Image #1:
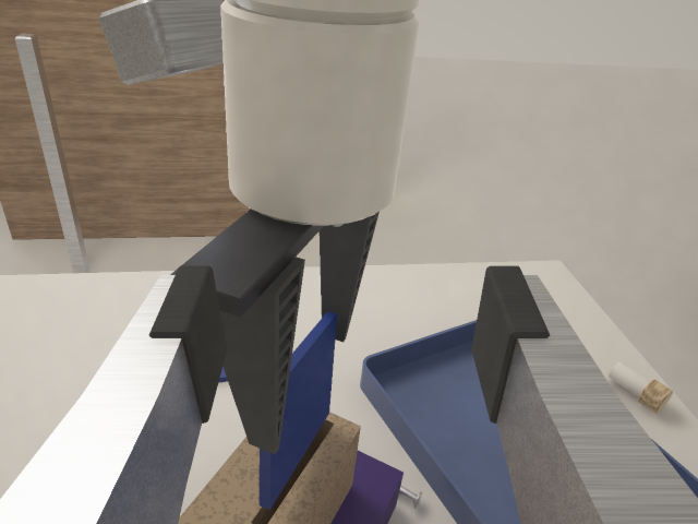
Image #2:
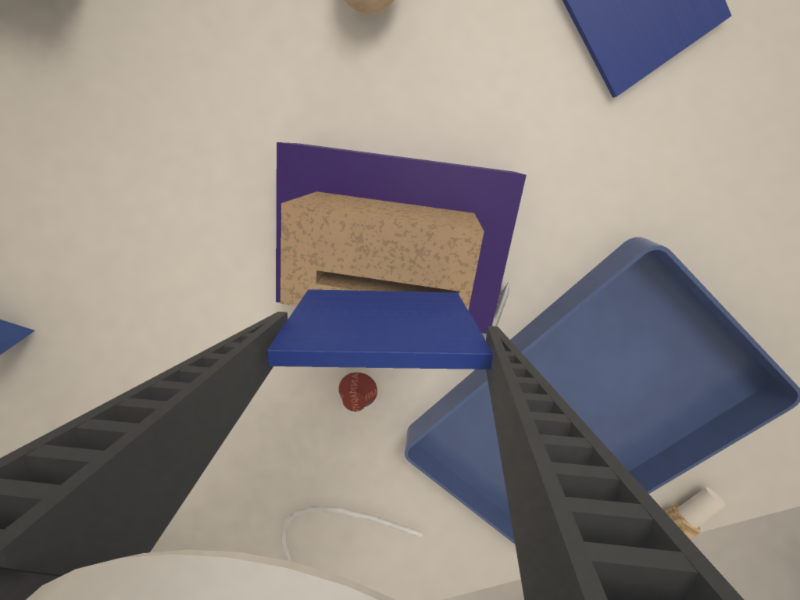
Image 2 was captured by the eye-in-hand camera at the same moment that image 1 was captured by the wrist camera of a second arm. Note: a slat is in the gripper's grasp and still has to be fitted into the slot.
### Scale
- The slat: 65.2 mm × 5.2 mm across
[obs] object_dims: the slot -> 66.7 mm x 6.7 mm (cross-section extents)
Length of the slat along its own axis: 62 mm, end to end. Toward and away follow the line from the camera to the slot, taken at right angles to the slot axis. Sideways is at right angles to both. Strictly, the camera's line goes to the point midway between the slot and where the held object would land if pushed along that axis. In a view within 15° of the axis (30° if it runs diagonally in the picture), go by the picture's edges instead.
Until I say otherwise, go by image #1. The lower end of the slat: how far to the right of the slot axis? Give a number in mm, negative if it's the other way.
0
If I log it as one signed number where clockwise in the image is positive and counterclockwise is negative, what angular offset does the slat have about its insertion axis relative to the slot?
-5°
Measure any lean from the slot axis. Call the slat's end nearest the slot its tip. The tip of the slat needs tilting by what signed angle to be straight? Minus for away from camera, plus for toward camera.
-8°
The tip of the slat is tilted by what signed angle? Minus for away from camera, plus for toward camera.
+8°
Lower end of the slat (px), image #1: [297, 454]
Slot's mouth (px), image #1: [296, 468]
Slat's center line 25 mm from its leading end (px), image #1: [299, 414]
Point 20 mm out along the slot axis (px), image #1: [297, 442]
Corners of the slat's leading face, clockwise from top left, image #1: [320, 410], [329, 413], [269, 510], [259, 505]
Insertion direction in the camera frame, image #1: [-0.08, 0.83, 0.56]
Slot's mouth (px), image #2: [386, 287]
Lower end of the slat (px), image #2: [383, 296]
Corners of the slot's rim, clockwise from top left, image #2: [316, 270], [459, 291], [456, 304], [315, 283]
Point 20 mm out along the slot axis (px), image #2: [380, 303]
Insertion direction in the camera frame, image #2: [0.10, -0.35, 0.93]
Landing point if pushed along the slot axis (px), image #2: [386, 288]
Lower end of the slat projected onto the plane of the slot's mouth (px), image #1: [297, 468]
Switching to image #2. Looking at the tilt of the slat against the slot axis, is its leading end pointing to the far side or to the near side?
Far side
